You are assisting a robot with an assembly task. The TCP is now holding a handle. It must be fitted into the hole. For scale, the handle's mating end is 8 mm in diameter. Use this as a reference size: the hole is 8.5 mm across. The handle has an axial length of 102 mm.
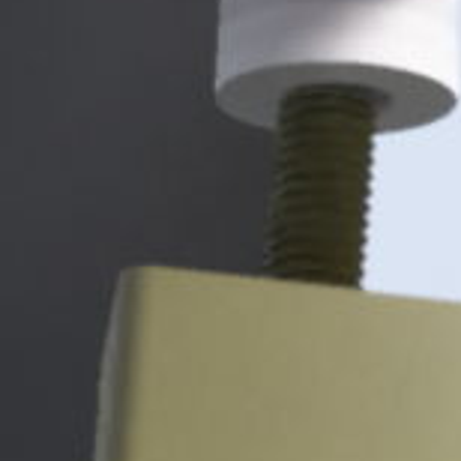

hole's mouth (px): (337, 101)
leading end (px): (328, 104)
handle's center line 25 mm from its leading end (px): (299, 427)
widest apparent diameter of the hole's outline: 107 px
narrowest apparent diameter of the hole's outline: 33 px
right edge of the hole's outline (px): (390, 102)
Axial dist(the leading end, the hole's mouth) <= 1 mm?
yes
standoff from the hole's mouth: 0.7 mm
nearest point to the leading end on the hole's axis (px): (337, 110)
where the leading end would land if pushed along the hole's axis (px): (328, 96)
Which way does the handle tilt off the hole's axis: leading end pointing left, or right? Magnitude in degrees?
right, 3.2°
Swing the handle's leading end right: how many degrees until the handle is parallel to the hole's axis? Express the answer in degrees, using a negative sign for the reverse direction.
-3.2
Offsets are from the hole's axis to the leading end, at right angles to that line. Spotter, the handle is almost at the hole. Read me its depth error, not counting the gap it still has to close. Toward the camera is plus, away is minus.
+1.3 mm
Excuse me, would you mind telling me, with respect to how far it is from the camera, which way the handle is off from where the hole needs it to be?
Too near the camera
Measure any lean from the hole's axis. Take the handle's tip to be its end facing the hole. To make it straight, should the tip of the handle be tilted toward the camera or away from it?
The tip should be tilted 5.6° toward the camera.
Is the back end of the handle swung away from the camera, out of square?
No
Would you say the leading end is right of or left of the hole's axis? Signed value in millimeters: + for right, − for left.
-0.7
